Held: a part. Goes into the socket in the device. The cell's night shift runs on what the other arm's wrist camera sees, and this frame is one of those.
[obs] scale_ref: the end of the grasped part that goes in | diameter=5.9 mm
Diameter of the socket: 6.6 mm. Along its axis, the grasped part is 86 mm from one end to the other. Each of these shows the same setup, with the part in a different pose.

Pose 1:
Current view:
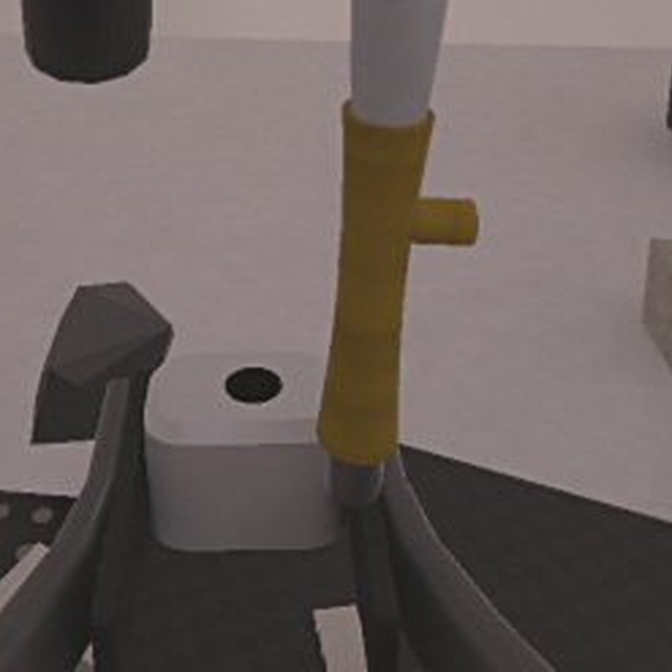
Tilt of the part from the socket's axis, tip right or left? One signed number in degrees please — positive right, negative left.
-4
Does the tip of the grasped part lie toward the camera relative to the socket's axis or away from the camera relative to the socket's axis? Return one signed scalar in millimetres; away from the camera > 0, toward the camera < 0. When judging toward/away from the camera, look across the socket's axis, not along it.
-16.8
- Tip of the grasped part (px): (351,484)
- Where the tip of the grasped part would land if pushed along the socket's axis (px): (351,491)

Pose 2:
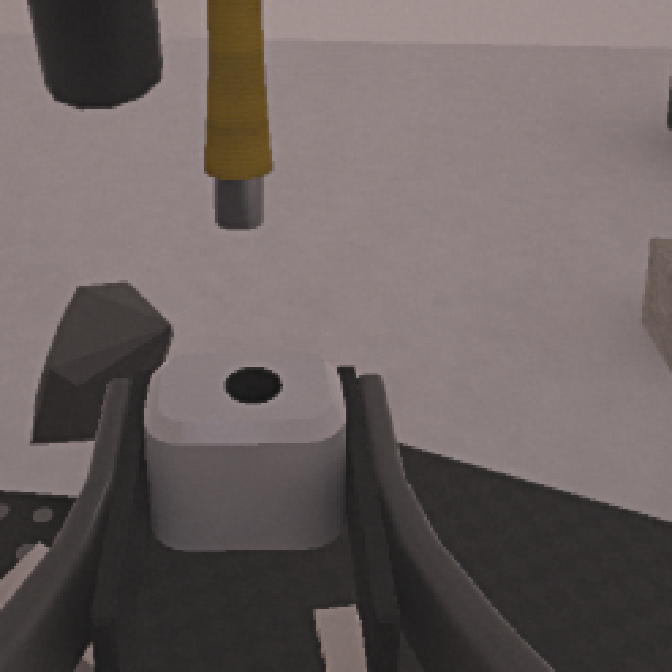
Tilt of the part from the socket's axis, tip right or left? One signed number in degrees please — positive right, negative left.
-1
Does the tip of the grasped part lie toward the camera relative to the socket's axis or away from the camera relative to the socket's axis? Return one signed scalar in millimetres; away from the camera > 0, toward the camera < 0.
0.8
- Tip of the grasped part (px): (239,221)
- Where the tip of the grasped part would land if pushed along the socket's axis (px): (244,381)

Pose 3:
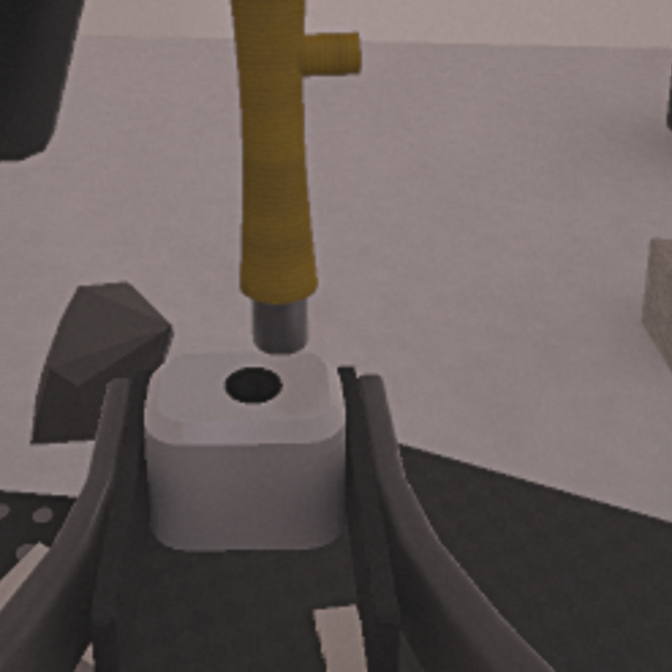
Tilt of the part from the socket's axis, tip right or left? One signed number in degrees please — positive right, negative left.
1
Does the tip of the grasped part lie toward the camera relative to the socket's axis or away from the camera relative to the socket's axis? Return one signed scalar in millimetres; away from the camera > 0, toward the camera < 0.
-12.1
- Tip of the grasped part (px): (280,340)
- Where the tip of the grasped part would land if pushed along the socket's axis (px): (283,455)

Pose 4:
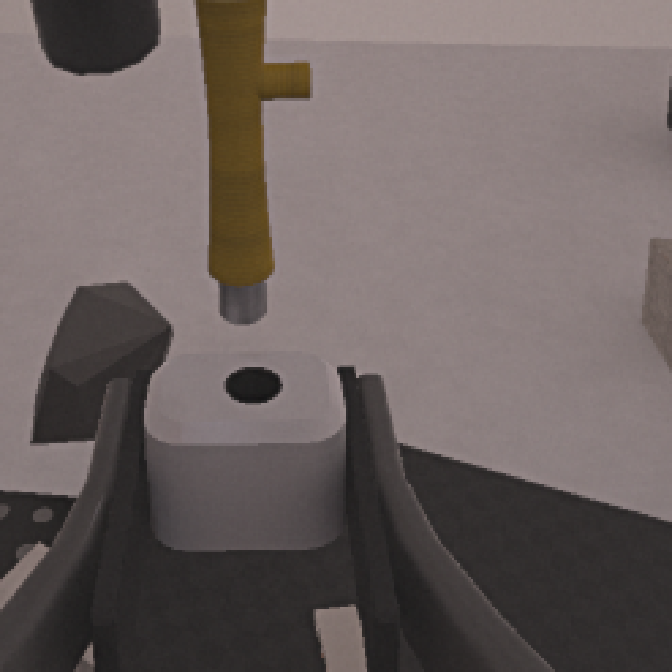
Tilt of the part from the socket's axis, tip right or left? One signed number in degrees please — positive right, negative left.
0
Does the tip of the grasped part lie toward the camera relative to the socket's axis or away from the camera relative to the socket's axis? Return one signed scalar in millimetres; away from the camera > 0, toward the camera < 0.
3.7
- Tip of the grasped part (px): (243,311)
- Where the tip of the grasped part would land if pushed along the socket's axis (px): (244,366)

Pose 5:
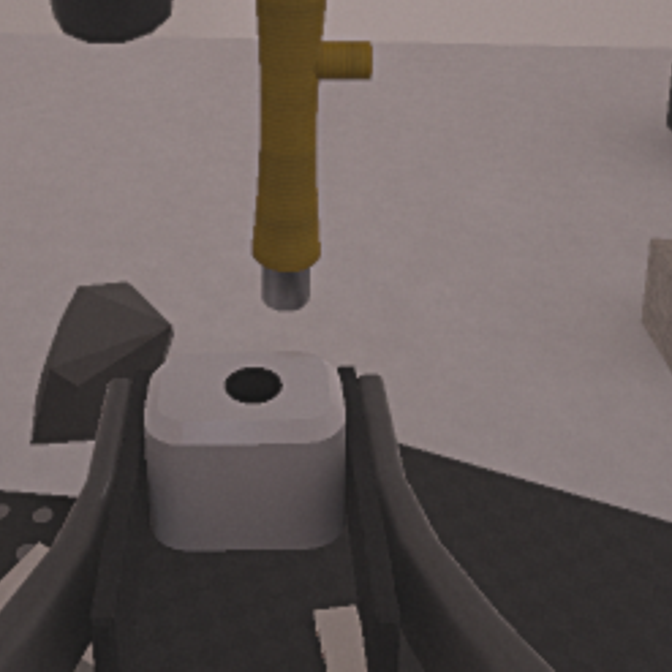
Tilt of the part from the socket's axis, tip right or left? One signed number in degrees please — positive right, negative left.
-2
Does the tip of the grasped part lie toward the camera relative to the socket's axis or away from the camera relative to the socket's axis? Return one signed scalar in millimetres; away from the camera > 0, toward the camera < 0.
0.7
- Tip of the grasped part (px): (285,297)
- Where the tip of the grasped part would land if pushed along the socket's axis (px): (286,380)

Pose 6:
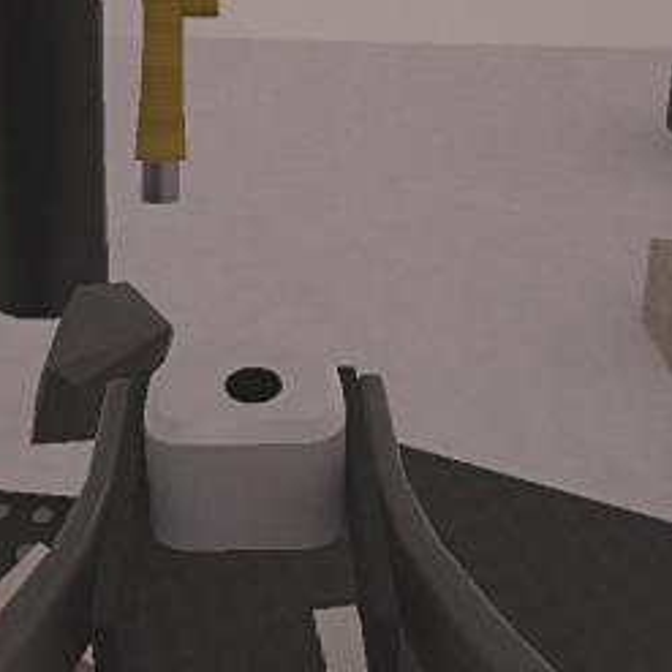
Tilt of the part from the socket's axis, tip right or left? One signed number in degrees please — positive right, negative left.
-3
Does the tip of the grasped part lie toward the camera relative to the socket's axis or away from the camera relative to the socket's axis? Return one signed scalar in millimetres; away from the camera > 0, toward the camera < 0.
30.3
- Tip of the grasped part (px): (159,201)
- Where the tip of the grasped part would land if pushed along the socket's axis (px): (163,266)

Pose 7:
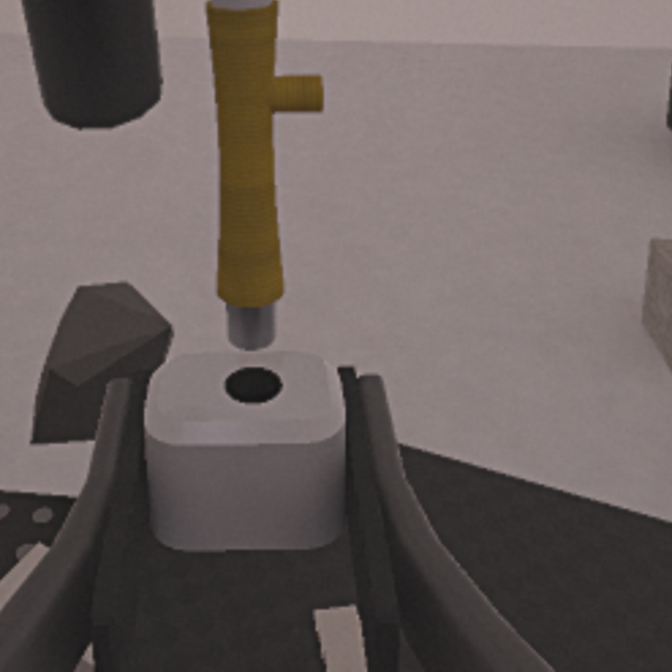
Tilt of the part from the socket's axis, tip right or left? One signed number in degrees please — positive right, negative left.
0
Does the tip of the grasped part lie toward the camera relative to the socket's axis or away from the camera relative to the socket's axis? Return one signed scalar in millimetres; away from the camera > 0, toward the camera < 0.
0.0
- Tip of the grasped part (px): (251,336)
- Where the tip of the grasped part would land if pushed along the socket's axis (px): (253,384)

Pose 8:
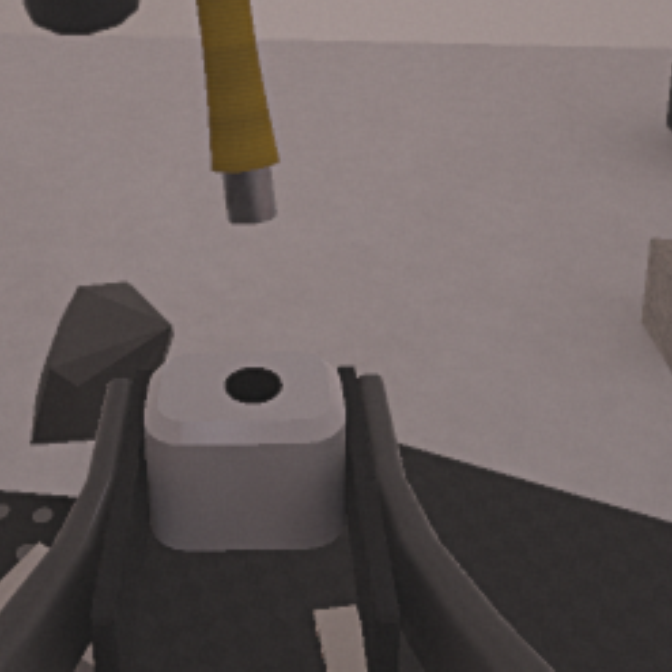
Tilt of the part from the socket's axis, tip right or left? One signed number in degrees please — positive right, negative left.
6
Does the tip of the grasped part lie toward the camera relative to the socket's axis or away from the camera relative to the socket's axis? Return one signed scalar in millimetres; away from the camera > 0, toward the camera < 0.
1.1
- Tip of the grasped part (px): (252,218)
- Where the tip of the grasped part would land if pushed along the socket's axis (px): (257,378)
